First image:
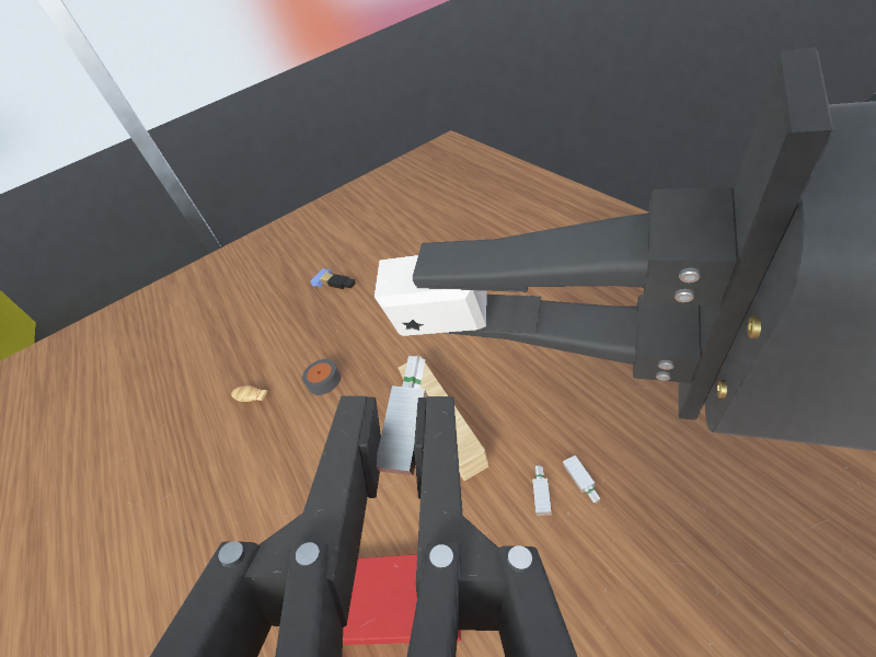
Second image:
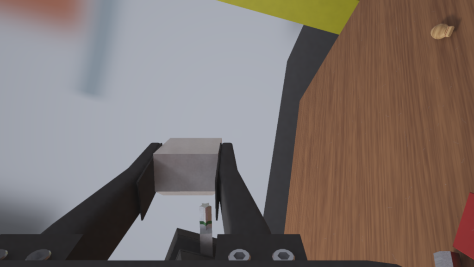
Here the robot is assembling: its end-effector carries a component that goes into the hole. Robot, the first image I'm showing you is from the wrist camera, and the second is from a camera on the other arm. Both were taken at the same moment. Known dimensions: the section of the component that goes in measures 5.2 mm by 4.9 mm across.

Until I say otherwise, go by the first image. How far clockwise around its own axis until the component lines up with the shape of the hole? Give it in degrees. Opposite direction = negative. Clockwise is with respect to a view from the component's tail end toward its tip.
-5
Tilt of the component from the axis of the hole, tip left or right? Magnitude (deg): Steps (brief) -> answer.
Tip at [416, 358]
30 mm back along its center line: [397, 456]
If it were straight, that would be at [407, 456]
The difference has a component of 10.9 px left
At about 3.64 px/mm, that's 10.9 / 3.64 = 3.0 mm
Its tail end leans asin(3.0 / 30) = 6° that way, so its tip points right
Answer: Right, 6°
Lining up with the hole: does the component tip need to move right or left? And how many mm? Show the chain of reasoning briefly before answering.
Tip at [416, 358], hole at [412, 325]
Gap along the axis ≈ 11.1 mm
Pushed straight in, it lands at [419, 327]
Its miss has a component of 6.8 px right
Scale that way ≈ 3.18 px/mm
Offset = 6.8 / 3.18 = 2.1 mm
Answer: Left, 2.1 mm
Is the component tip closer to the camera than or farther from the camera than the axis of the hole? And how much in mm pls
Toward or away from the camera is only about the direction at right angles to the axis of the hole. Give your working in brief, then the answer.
The first image: tip at [416, 358], hole at [412, 325]
The second image: tip at [205, 205], hole at [201, 178]
Let g be the gap along the axis, d the offset away from the first image's camera, and s the offset to the right in the first image
s ≈ 2.1 mm
In the first image it looks 9.9 mm out along the axis: 0.87 g + 0.5 d = 9.9
In the second image it looks 1.2 mm across the axis (right is positive): 0.97 d + 0.24 s = 1.2
Solving: g = 11.0 mm, d = 0.7 mm
Answer: Farther, 0.7 mm
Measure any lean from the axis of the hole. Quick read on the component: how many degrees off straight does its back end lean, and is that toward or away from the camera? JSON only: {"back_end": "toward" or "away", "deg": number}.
{"back_end": "away", "deg": 2}
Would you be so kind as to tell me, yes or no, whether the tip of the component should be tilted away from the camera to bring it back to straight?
Yes
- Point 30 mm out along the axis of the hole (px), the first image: [404, 416]
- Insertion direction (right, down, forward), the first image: [0.06, -0.87, 0.50]
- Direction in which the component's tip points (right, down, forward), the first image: [0.16, -0.87, 0.46]
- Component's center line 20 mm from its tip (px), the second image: [206, 246]
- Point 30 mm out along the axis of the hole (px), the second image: [203, 244]
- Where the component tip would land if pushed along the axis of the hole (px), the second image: [204, 180]
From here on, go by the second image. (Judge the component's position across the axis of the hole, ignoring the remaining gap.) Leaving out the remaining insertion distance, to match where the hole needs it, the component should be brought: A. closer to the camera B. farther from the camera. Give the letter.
B
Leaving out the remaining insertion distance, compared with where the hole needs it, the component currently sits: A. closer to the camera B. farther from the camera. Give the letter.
A
